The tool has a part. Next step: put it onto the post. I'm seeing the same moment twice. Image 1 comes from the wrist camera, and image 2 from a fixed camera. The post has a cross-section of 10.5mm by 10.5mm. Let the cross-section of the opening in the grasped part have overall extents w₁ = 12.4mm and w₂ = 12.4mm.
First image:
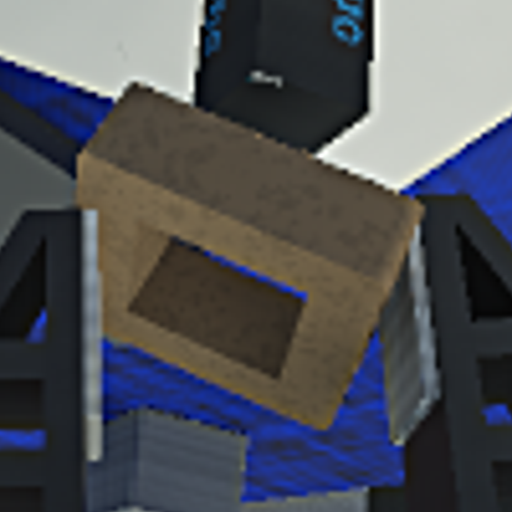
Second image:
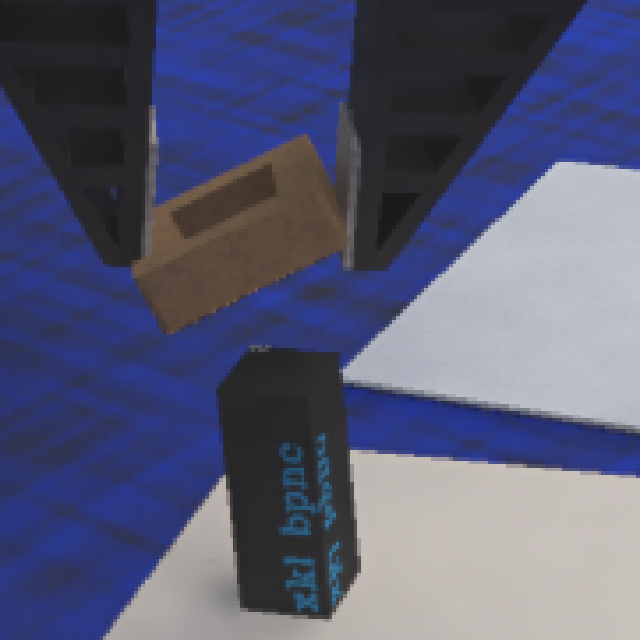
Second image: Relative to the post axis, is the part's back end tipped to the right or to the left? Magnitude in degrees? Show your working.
Leading end at (252, 260)
10 mm back along its center line: (210, 182)
If it were straight, that would be at (243, 176)
The difference has a component of 33.3 px to the left
At about 9.36 px/mm, that's 33.3 / 9.36 = 3.6 mm
Its back end leans asin(3.6 / 10) = 21° that way, so its leading end points to the right
Answer: left, 21°

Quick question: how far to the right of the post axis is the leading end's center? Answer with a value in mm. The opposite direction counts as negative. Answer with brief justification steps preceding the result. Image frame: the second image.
Leading end at (252, 260), post at (278, 370)
Gap along the axis ≈ 11.6 mm
Pushed straight on, it lands at (262, 356)
Its miss has a component of 14.0 px to the left
Scale that way ≈ 9.21 px/mm
Offset = 14.0 / 9.21 = 1.5 mm
Answer: -1.5

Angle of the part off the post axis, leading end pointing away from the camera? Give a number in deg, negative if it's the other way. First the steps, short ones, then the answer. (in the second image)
If it were straight, the part would be seen about 65° from end-on
It's seen about 73° from end-on
Its back end leans 73 - 65 = 8° further from the camera, so its leading end points nearer to the camera
Answer: -8

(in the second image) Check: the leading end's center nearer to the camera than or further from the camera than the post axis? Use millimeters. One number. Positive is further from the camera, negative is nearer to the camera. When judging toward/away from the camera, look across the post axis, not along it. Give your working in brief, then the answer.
The second image: leading end at (252, 260), post at (278, 370)
The first image: leading end at (254, 227), post at (278, 121)
Let g be the gap along the axis, d the offset away from the second image's camera, and s the offset to the right in the second image
s ≈ -1.5 mm
In the second image it looks 12.1 mm out along the axis: 0.89 g + 0.46 d = 12.1
In the first image it looks 7.8 mm out along the axis: 0.86 g - 0.51 d + 0.06 s = 7.8
Solving: g = 11.5 mm, d = 4.0 mm
Answer: 4.0

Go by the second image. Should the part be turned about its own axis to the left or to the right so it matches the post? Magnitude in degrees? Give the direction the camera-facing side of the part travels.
left, 26°

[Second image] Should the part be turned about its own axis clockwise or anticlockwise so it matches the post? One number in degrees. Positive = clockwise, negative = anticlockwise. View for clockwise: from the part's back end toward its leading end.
26

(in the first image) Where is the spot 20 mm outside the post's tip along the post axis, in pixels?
(258, 356)

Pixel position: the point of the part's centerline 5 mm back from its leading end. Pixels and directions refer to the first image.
(225, 279)

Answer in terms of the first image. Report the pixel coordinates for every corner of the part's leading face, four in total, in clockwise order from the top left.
(129, 75), (428, 200), (363, 358), (113, 247)

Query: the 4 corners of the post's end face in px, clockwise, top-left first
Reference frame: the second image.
(250, 345), (340, 352), (307, 397), (215, 389)

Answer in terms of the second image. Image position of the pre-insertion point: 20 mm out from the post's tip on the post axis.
(261, 203)

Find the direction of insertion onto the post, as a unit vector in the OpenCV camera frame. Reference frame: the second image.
[0.08, 0.93, 0.35]

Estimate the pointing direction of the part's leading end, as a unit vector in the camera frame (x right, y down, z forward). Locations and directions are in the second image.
[0.44, 0.87, 0.24]

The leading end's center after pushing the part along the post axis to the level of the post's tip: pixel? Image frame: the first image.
(266, 93)

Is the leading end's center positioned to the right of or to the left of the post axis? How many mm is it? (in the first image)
left, 1.1 mm
